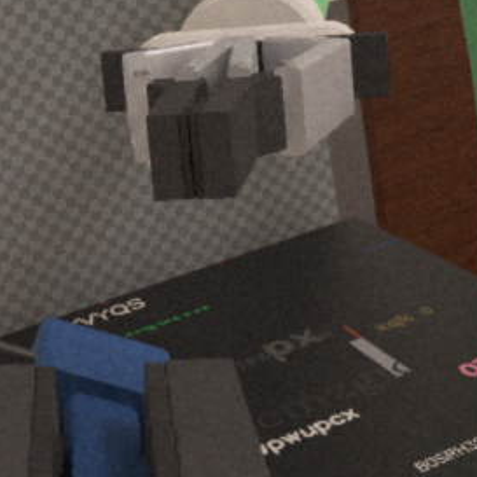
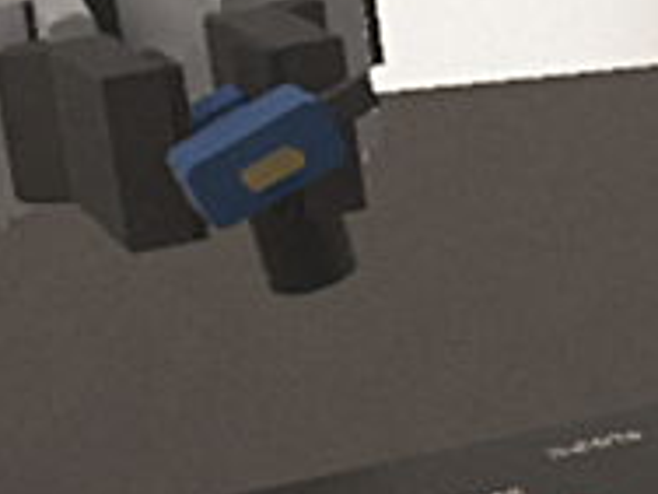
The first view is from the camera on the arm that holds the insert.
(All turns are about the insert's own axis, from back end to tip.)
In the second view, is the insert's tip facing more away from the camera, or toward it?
Toward
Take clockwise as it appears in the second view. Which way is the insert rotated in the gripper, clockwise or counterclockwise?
Counterclockwise
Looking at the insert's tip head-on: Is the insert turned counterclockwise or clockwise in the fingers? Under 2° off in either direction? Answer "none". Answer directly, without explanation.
Counterclockwise
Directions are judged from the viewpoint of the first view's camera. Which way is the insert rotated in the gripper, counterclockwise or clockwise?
Clockwise
